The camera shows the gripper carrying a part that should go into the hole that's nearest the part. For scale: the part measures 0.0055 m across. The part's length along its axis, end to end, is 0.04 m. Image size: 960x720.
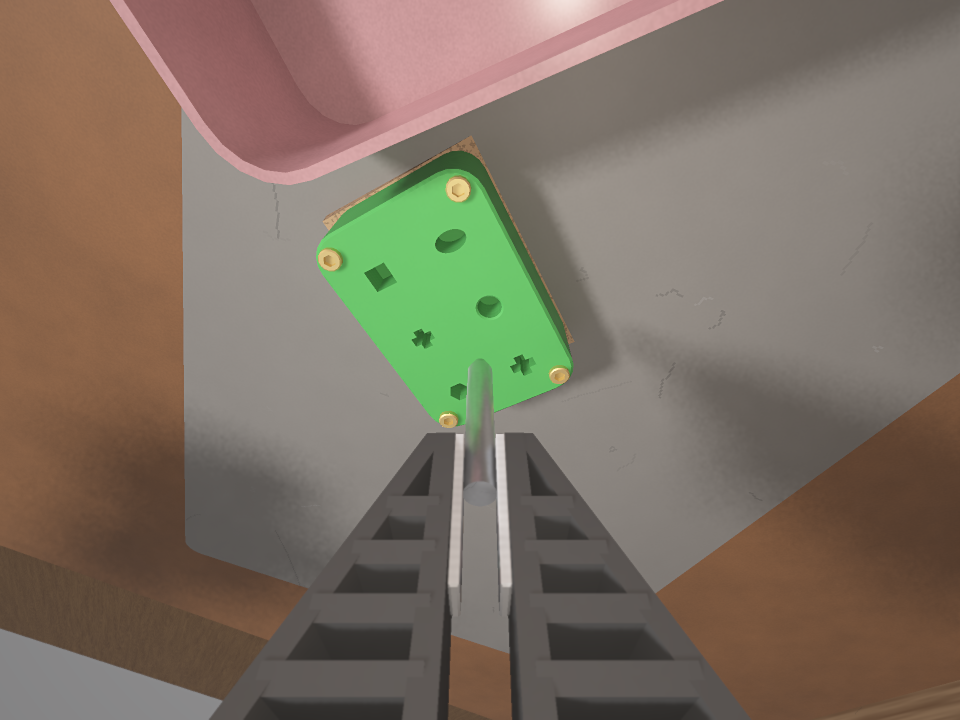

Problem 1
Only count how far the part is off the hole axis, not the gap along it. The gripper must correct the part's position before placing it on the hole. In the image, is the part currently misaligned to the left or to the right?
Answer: To the left
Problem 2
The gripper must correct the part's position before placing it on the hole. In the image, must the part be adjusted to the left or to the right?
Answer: To the right
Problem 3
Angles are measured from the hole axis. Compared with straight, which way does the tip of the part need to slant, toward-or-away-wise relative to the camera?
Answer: Toward the camera
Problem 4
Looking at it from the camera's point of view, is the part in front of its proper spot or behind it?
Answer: front
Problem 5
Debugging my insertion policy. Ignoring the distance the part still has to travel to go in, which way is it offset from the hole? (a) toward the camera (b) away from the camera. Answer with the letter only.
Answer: a
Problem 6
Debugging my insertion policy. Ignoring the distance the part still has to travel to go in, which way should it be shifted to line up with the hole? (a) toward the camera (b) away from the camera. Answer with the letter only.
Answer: b
